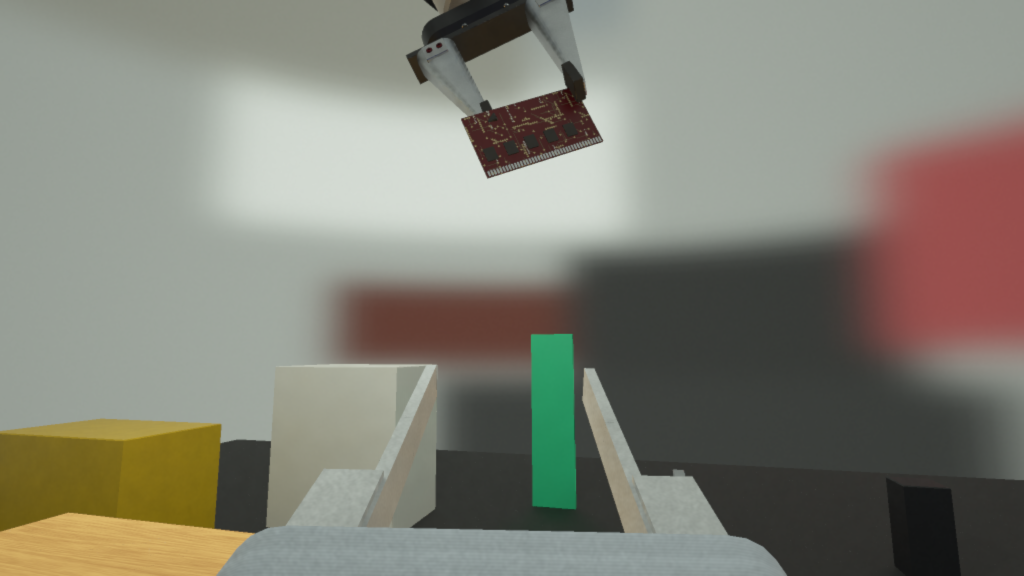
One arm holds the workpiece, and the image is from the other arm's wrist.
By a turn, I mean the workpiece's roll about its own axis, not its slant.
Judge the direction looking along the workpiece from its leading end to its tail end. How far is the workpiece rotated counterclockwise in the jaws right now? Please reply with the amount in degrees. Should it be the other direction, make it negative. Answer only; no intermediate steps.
-16

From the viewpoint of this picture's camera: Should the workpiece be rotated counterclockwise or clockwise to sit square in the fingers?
counterclockwise

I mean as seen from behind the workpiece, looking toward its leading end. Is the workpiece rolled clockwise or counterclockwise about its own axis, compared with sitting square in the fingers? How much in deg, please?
16° counterclockwise

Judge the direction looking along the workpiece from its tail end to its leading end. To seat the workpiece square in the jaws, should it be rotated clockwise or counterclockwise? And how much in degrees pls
16° clockwise

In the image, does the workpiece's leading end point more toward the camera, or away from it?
toward
